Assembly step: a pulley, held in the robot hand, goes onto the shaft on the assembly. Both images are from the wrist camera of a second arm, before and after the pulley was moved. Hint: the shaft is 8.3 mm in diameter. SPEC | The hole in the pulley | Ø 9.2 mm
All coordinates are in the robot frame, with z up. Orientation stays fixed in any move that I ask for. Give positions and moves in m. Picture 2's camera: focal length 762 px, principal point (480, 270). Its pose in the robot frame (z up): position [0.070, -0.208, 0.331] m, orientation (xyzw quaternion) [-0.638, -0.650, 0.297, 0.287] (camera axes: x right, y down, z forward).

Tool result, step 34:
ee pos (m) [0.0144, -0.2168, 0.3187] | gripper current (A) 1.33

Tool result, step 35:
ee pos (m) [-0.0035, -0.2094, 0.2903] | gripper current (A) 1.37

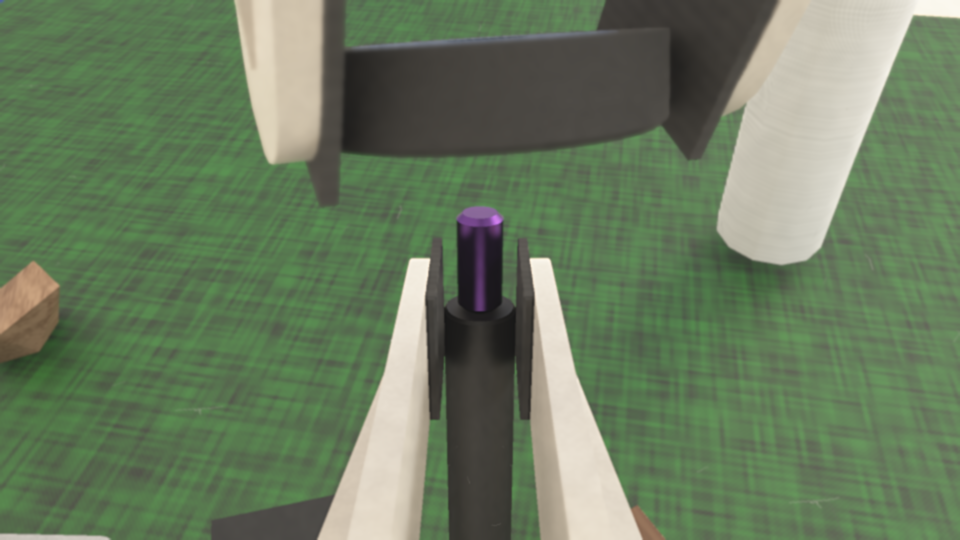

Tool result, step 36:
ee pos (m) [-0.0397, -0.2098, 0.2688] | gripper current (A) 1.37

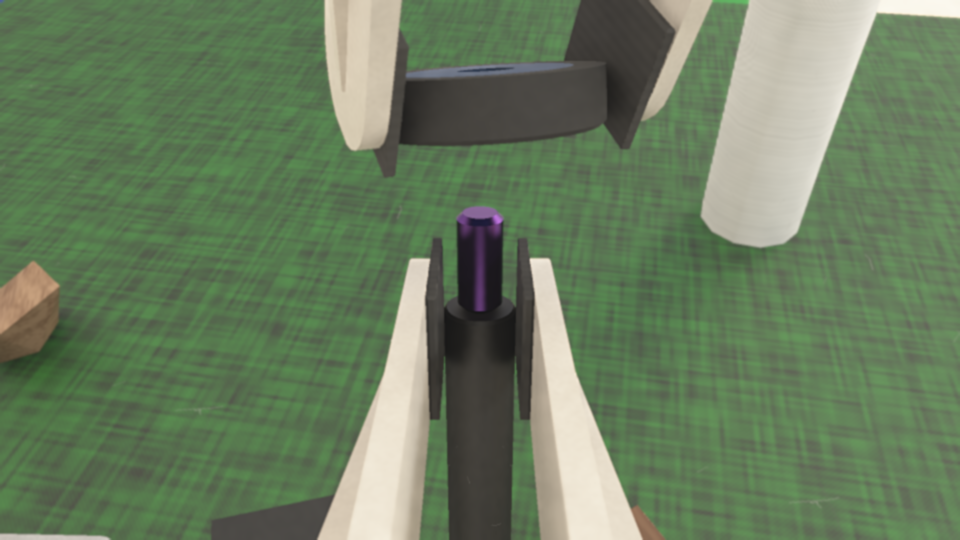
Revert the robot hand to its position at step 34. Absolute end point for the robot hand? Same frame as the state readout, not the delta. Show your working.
Now at [-0.0397, -0.2098, 0.2688]
Move by [0.0541, -0.0070, 0.0499]
x: -0.0397 + 0.0541 = 0.0144
y: -0.2098 - 0.0070 = -0.2168
z: 0.2688 + 0.0499 = 0.3187
=> [0.0144, -0.2168, 0.3187]

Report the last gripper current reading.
1.37 A

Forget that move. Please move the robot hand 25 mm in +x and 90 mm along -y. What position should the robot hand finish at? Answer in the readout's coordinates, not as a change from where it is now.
[-0.0147, -0.2998, 0.2688]

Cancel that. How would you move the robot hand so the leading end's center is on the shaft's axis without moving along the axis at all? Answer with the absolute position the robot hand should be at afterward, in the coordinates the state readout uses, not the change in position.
[-0.0431, -0.2114, 0.2678]
